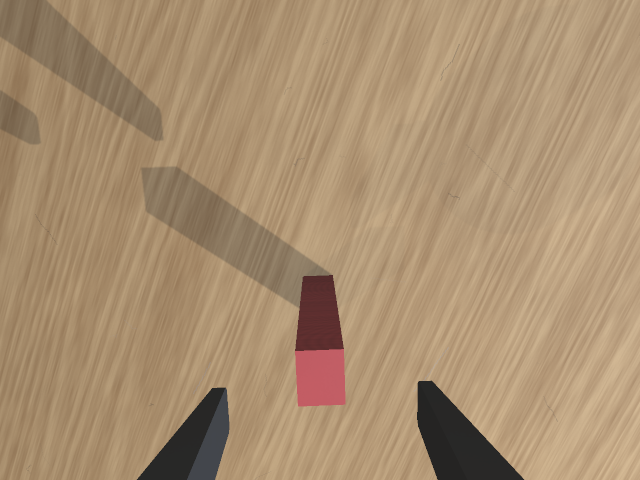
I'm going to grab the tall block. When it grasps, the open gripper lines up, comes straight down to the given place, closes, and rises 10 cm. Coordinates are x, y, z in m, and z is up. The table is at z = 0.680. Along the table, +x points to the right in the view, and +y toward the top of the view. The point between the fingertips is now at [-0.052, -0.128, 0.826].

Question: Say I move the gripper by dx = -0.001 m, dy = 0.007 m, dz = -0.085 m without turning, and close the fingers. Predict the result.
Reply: It's held firmly, and lifts cleanly.

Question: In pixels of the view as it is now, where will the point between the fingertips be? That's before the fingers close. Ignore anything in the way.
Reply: [318, 298]

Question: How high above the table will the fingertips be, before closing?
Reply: 0.061 m
